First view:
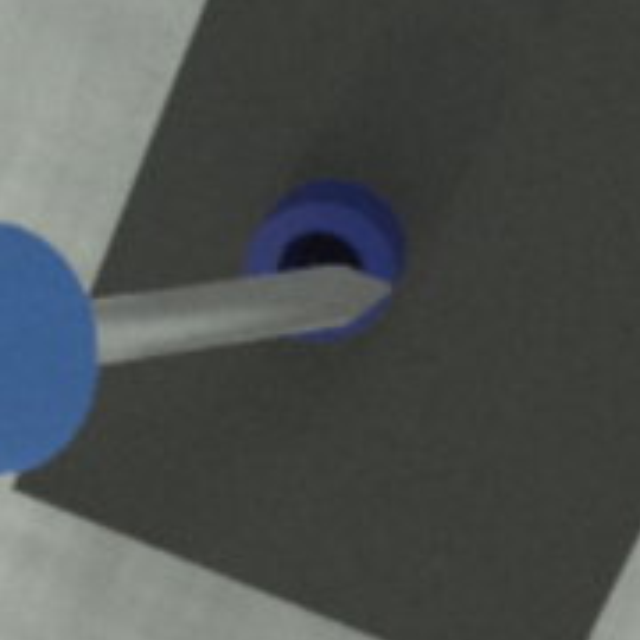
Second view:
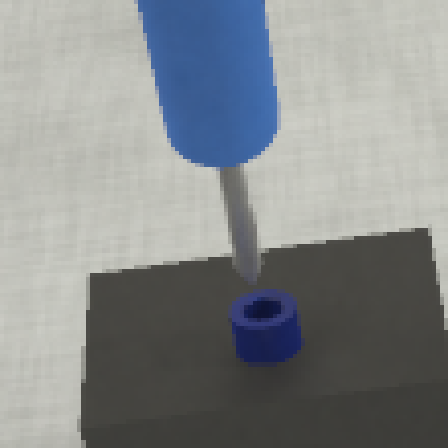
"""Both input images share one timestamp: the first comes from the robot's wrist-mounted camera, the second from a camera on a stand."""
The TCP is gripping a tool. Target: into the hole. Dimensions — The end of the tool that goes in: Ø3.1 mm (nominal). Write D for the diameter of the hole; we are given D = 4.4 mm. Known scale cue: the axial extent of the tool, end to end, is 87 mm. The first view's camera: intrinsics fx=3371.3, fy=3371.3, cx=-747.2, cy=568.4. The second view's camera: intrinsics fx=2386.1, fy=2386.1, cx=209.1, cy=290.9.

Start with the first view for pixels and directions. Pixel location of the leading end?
(387, 287)

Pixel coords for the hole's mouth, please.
(319, 272)

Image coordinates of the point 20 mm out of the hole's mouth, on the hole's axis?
(262, 378)

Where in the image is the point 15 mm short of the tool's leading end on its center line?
(221, 313)

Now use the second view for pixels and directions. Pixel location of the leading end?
(252, 283)

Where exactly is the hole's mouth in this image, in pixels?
(263, 308)

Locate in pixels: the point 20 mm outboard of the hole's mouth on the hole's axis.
(237, 155)

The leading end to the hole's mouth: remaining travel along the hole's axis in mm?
1.3 mm

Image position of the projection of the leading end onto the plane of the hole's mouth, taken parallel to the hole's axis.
(253, 292)

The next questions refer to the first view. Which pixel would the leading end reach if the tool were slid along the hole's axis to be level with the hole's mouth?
(390, 281)

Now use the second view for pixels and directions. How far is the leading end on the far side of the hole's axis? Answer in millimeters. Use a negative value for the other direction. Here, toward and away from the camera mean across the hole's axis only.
3.6

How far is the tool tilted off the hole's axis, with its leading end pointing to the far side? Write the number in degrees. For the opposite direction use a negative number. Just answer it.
27

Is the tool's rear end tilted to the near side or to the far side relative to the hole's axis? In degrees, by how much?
27° to the near side
